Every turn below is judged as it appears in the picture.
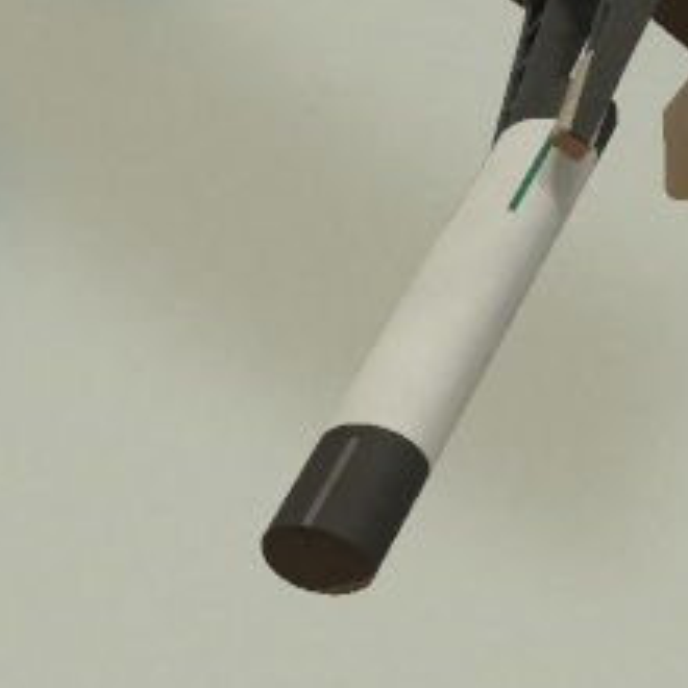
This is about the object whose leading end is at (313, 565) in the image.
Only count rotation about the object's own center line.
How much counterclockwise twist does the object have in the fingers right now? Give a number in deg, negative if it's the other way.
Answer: -13
